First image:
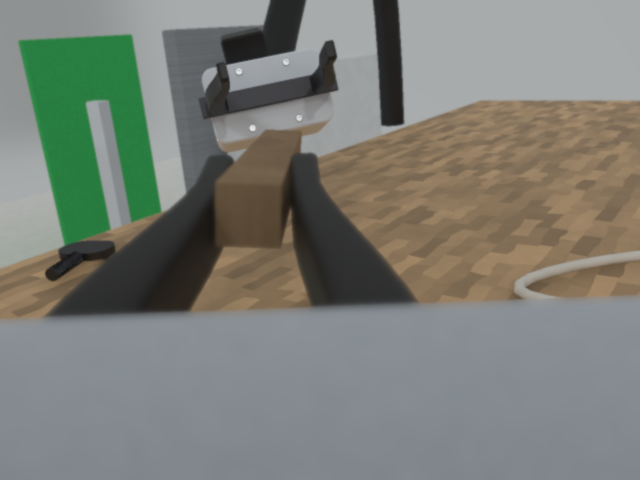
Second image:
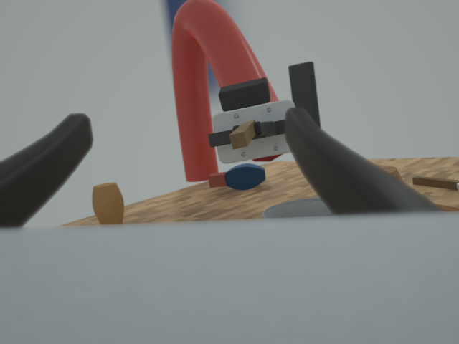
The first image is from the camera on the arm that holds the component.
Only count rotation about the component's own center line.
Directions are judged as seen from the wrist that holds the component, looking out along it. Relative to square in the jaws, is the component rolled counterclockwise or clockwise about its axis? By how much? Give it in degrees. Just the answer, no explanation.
3° clockwise
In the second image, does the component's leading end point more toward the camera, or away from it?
toward
